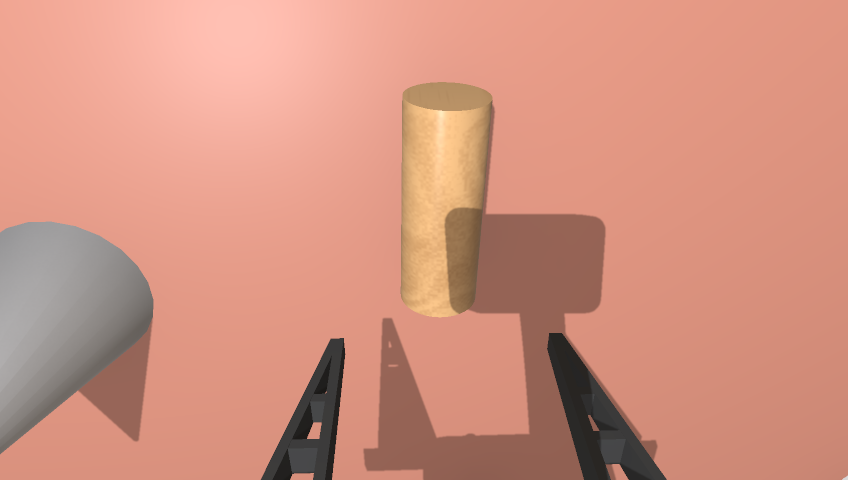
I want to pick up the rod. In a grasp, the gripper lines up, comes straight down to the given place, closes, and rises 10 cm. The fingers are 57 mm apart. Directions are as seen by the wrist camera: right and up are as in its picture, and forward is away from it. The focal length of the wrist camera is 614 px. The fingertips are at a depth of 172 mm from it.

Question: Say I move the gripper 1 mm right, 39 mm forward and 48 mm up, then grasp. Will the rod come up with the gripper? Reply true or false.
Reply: true

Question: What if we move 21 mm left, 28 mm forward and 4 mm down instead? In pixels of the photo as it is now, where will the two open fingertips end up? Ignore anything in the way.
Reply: (291, 344) and (466, 340)

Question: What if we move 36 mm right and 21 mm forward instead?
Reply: (469, 334) and (649, 329)
